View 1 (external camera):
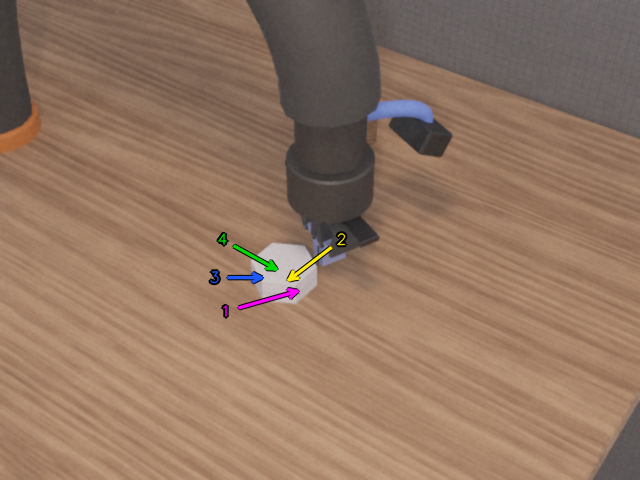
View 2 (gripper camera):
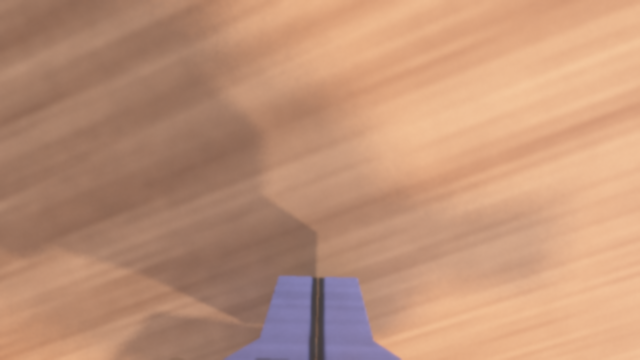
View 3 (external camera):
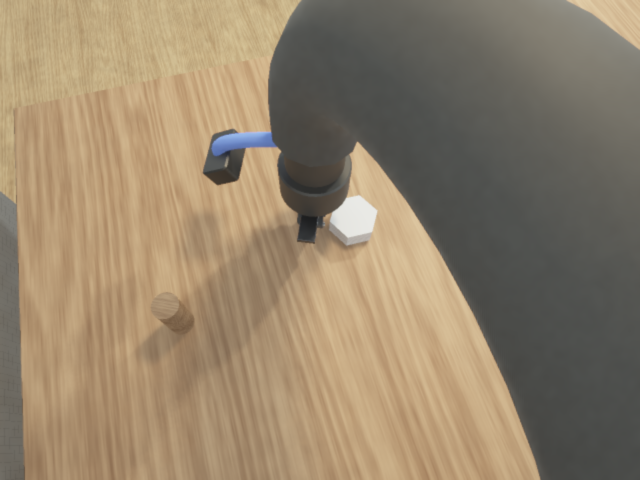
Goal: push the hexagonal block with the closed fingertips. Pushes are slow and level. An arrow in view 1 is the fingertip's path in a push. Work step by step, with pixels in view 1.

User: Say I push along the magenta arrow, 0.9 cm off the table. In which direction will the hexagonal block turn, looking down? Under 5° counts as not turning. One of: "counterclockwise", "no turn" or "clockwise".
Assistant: Center of mass: (284, 272)
Path: (239, 307) to (297, 291)
Looking along the push, its line passes 2.3 cm right of the center of mass.
Pushing on the right turns it counterclockwise.
Answer: counterclockwise
